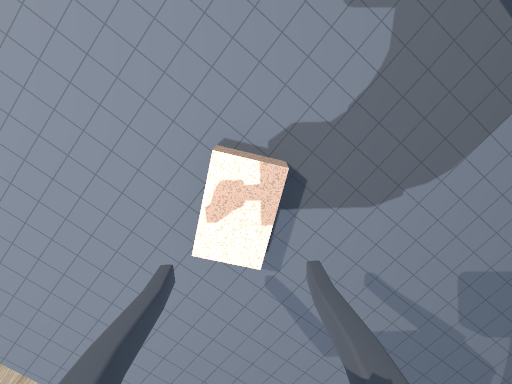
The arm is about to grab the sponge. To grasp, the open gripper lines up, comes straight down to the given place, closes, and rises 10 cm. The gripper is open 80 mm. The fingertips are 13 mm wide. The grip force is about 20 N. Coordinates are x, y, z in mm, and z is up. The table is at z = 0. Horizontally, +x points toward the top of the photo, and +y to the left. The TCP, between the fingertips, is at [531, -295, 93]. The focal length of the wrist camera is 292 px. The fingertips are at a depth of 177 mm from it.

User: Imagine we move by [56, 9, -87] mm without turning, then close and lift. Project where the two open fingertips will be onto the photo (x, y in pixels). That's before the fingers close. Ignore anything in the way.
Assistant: [184, 155] and [280, 153]

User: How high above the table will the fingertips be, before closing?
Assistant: 6 mm

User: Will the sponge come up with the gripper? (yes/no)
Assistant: no

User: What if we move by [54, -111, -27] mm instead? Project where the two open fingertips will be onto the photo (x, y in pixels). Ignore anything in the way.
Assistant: [350, 175] and [474, 172]

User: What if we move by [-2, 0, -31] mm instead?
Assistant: [185, 251] and [298, 248]
